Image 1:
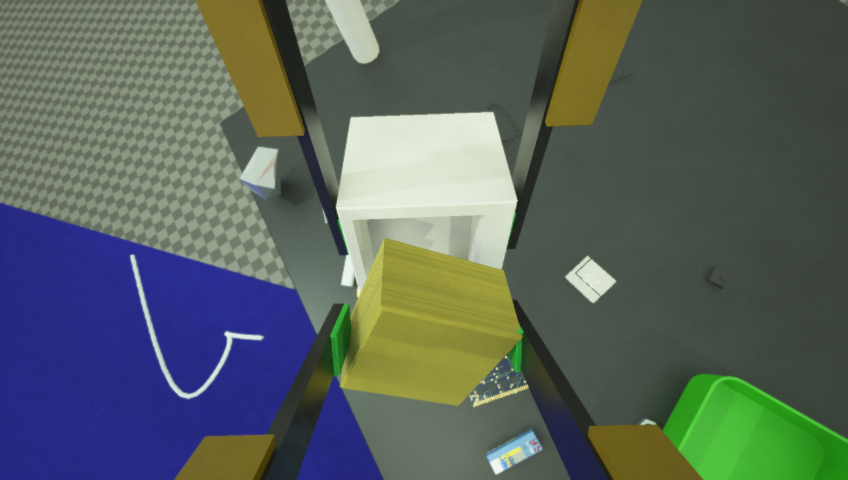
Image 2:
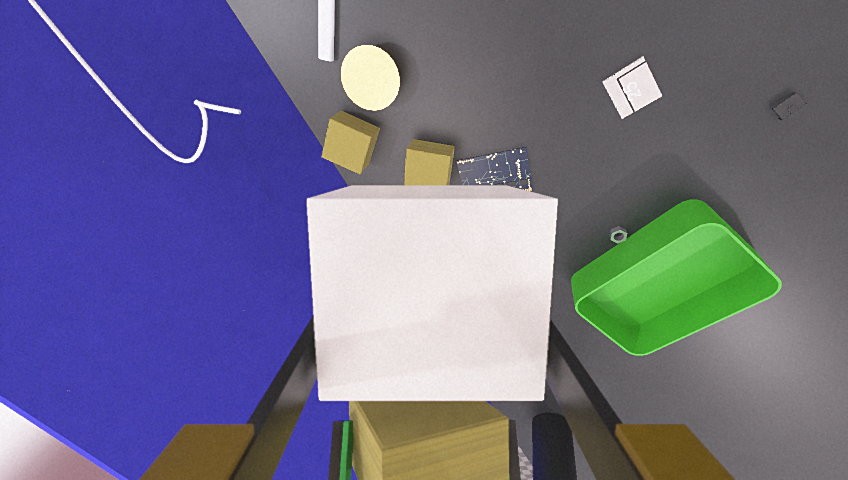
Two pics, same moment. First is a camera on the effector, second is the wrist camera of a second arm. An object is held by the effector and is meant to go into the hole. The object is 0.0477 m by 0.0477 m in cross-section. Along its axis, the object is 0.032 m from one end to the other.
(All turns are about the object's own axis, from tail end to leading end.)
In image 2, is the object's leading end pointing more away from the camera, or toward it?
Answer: Toward
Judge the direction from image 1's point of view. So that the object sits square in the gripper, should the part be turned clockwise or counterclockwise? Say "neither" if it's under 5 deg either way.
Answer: Counterclockwise
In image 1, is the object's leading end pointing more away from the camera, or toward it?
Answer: Away
